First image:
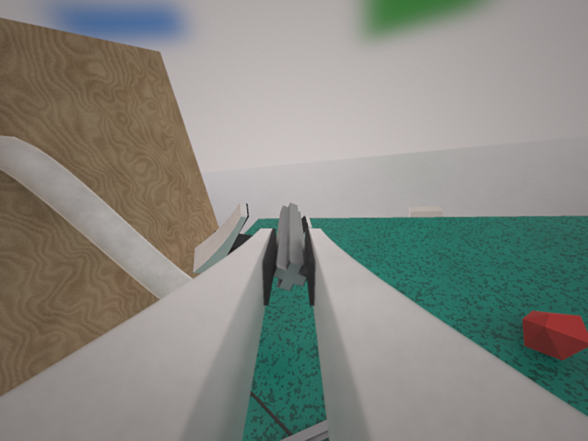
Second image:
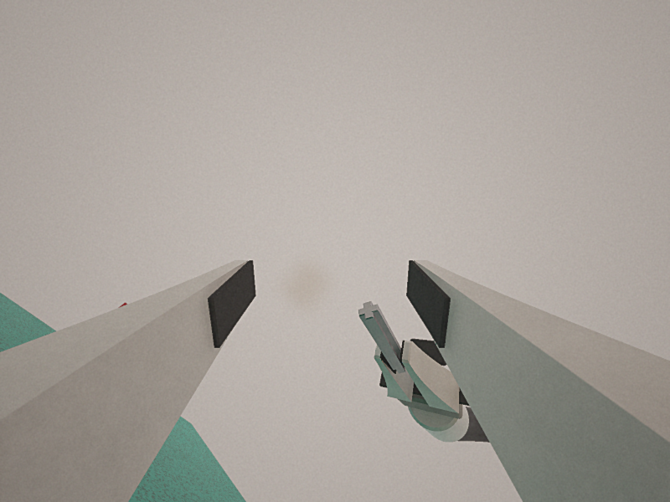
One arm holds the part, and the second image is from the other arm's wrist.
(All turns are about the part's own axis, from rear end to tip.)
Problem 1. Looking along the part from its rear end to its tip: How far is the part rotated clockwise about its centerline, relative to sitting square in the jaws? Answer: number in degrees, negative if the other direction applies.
22
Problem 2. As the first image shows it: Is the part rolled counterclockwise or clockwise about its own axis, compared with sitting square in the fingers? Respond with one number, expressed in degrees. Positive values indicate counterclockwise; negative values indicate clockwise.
-22
